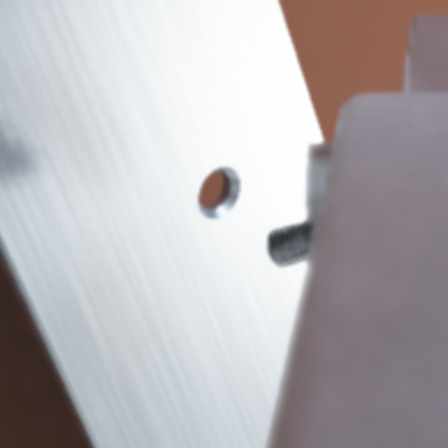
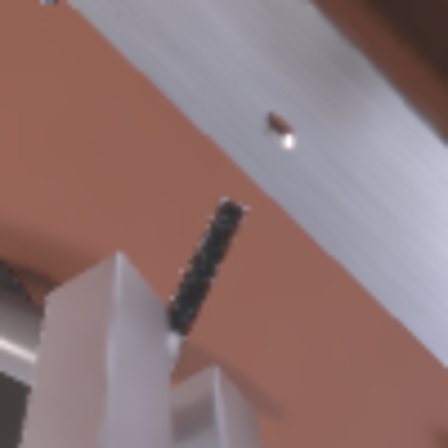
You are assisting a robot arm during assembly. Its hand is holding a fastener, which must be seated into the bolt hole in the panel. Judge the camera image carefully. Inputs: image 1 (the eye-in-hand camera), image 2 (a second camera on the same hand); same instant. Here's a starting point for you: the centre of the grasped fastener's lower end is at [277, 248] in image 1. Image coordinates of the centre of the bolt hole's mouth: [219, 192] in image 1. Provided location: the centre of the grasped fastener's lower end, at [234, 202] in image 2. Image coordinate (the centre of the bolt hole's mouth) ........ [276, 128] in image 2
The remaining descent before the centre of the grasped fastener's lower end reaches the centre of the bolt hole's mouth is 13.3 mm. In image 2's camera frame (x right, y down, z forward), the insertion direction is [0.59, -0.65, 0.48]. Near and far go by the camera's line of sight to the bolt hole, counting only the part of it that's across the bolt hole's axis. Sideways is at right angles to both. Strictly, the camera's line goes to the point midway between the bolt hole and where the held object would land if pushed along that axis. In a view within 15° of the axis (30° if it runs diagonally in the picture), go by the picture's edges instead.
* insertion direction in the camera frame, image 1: [-0.74, -0.22, 0.64]
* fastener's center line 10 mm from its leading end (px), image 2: [197, 280]
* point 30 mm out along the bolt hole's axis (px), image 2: [130, 306]
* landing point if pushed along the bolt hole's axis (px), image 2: [296, 126]
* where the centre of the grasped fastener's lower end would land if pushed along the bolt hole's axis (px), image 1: [190, 206]
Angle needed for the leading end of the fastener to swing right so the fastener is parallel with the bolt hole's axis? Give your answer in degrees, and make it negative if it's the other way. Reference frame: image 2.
14
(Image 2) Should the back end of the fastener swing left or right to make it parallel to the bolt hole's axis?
left
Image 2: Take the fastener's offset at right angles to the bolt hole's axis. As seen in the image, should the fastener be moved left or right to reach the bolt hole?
Left
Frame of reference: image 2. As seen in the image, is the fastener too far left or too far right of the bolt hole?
Too far right
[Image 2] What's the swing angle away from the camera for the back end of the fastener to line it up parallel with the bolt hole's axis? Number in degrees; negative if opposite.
-28
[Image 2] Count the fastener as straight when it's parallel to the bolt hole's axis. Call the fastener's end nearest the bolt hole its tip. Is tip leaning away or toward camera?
toward
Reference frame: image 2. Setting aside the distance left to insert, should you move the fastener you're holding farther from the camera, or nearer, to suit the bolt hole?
Farther
